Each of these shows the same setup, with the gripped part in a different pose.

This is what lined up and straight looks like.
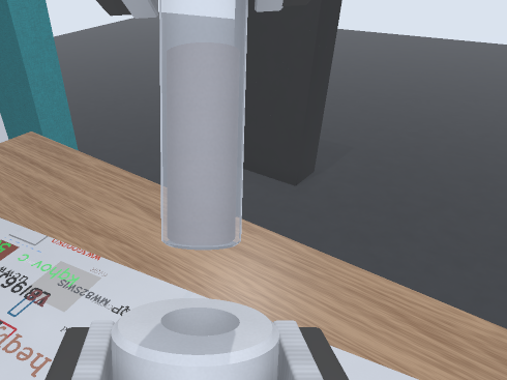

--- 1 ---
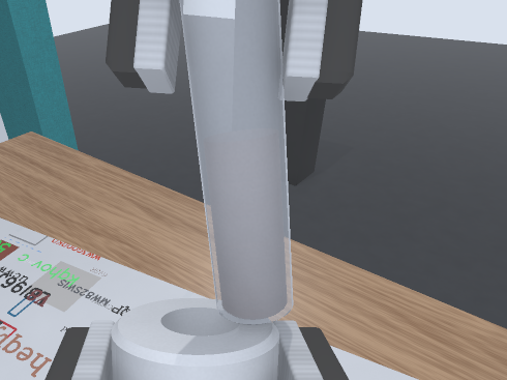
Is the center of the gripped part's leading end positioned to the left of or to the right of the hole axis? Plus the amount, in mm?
right, 16 mm
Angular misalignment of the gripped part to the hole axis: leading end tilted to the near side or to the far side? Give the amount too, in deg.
far side, 12°
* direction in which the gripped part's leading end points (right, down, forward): [0.14, 0.92, 0.37]

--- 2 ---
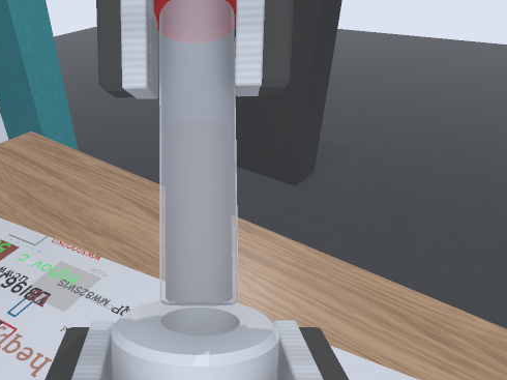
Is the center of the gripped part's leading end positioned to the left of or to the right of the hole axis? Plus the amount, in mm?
0 mm
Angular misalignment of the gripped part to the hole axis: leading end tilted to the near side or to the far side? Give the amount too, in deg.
near side, 15°
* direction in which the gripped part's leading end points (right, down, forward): [0.00, 1.00, -0.08]

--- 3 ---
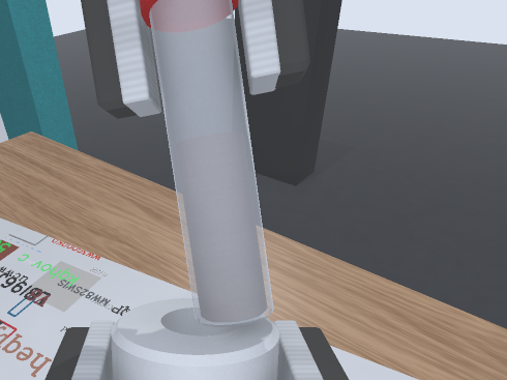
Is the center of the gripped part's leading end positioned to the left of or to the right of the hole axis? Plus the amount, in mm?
right, 10 mm
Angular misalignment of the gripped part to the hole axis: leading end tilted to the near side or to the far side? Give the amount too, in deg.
near side, 5°
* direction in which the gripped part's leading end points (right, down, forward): [0.15, 0.99, 0.08]

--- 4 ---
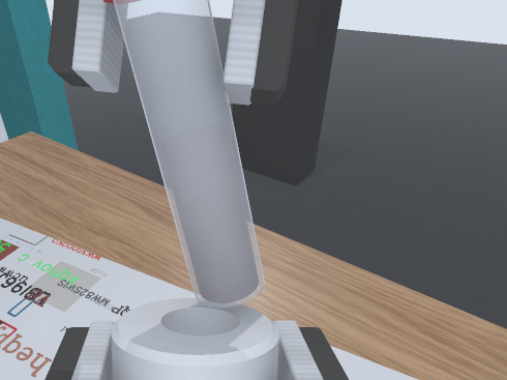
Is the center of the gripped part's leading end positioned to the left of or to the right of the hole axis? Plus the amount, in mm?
right, 9 mm
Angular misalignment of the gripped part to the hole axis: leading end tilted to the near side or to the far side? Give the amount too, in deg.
far side, 14°
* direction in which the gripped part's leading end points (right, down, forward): [0.25, 0.89, 0.39]

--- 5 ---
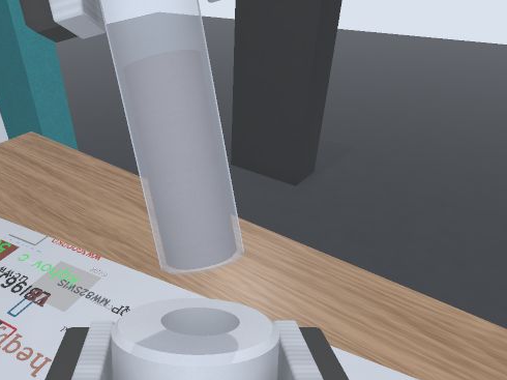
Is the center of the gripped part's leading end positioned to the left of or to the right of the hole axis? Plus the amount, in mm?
0 mm
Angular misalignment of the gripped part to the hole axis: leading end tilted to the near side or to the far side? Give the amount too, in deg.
far side, 3°
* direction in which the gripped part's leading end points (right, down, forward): [0.21, 0.95, 0.22]

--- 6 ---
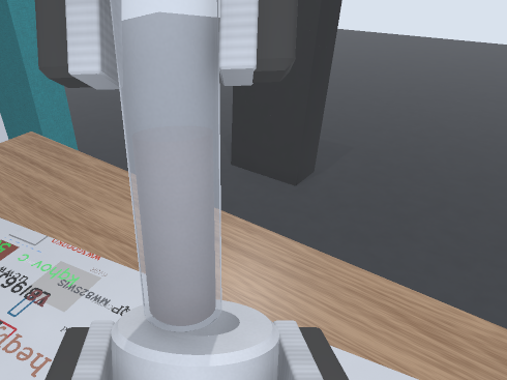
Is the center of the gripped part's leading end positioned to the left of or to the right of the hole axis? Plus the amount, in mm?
left, 5 mm
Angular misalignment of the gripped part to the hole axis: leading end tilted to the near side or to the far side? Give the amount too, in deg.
far side, 15°
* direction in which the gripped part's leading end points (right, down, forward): [0.05, 0.90, 0.44]

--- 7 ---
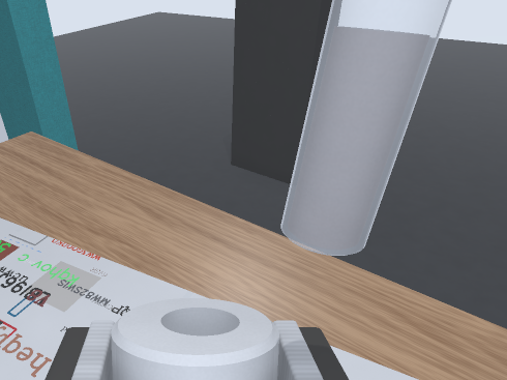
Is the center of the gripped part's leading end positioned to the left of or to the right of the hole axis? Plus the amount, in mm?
right, 34 mm
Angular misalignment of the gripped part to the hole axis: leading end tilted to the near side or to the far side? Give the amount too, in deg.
far side, 18°
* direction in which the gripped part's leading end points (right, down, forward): [-0.08, 0.86, 0.50]
